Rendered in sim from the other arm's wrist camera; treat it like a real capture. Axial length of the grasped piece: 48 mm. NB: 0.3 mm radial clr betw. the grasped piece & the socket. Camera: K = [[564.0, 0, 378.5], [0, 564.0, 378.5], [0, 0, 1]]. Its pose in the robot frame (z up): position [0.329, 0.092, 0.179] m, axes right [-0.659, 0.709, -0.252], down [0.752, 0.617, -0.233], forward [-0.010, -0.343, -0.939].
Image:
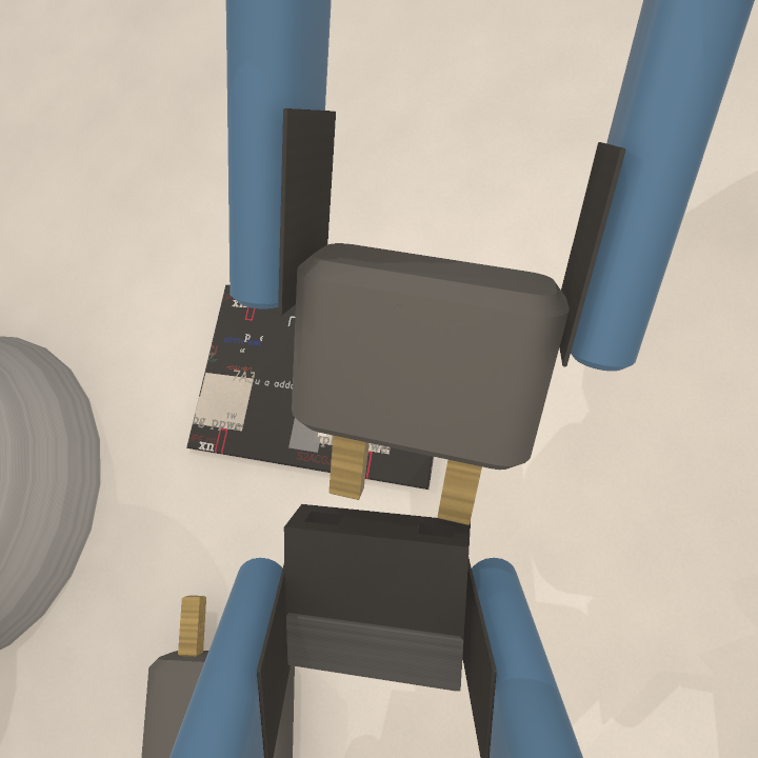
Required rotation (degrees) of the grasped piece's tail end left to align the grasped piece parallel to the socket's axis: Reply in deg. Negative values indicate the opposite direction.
5
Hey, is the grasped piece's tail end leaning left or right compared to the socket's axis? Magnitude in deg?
right, 5°
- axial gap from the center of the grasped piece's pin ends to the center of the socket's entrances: 3 mm
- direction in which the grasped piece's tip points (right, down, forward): [-0.10, 0.90, 0.43]
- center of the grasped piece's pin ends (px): x=399, y=504
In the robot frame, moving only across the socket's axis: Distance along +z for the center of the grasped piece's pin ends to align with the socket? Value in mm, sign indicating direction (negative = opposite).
4
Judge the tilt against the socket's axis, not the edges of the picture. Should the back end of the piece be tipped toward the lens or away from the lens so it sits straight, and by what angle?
Away from the lens, 14°
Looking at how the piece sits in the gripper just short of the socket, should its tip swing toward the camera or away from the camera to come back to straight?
Its tip should swing 14° toward the camera.
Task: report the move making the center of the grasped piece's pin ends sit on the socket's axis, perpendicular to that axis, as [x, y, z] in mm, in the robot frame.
[3.1, -1.3, 4.0]
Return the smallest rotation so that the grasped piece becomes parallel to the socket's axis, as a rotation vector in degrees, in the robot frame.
[10, -8, 8]
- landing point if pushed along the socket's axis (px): x=398, y=516
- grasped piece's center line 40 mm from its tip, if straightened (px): x=405, y=303
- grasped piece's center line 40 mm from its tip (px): x=427, y=315
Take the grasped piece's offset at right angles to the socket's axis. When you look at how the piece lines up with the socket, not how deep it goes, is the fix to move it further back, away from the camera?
No
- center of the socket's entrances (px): x=379, y=524
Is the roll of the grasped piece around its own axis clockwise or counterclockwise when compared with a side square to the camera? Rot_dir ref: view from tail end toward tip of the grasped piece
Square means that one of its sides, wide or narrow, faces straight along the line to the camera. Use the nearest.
clockwise
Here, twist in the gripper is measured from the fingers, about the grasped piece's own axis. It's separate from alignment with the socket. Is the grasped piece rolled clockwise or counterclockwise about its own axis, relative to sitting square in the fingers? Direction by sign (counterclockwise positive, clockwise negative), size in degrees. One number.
0
